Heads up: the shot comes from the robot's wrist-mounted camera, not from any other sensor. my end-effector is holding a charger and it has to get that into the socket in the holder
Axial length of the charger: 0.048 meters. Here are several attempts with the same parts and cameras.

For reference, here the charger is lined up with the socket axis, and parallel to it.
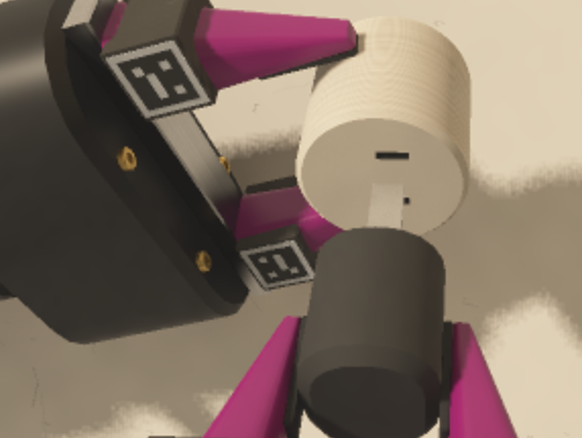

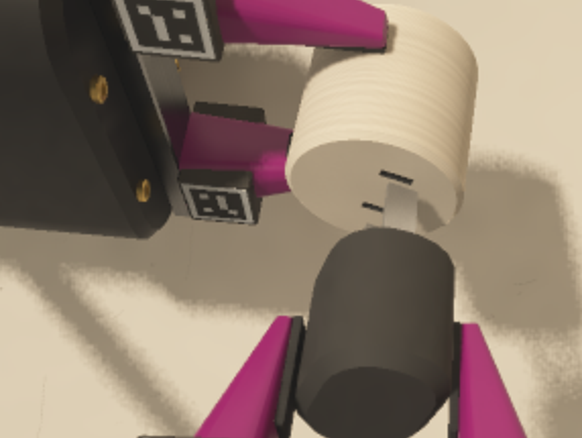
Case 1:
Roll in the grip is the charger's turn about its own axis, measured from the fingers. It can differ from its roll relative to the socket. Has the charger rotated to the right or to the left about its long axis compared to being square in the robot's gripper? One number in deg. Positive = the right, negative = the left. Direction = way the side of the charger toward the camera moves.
24

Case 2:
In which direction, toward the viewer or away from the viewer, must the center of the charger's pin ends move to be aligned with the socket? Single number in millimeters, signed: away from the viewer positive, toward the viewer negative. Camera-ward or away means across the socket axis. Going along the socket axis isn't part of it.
-0.9

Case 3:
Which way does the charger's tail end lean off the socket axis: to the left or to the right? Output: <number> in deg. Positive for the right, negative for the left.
2

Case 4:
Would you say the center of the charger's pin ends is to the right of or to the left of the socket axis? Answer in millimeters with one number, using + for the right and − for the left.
1.4
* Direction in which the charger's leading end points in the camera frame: [0.03, -0.79, 0.62]
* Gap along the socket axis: 2.9 mm

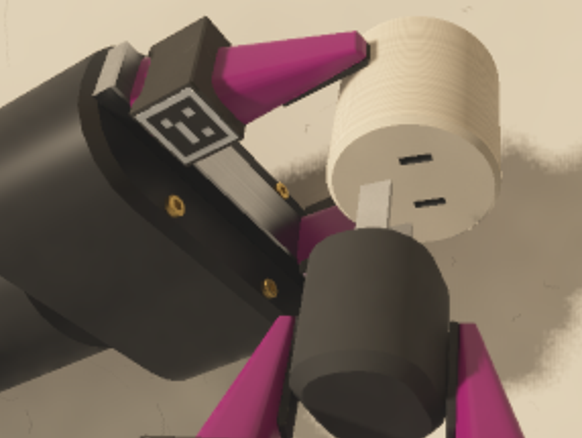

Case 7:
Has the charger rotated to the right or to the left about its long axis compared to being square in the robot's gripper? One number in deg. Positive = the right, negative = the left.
-17

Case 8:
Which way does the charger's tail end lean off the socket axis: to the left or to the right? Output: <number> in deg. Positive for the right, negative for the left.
0

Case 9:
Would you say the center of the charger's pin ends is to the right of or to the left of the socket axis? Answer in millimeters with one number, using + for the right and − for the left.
-6.9
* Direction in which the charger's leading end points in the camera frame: [0.03, -0.81, 0.59]
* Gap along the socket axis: 7.3 mm
